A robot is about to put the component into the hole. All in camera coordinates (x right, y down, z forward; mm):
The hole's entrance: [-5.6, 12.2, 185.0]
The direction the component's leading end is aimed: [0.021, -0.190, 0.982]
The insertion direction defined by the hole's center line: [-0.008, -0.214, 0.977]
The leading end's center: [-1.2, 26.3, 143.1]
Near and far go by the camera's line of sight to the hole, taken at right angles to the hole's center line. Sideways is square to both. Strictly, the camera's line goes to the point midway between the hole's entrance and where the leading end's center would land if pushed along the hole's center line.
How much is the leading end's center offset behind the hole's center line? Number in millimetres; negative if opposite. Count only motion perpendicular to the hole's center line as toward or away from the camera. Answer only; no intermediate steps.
4.7
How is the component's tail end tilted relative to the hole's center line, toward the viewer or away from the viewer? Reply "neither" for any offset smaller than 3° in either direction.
neither
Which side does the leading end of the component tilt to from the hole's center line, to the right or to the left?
right
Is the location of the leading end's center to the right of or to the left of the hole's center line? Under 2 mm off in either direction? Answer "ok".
right
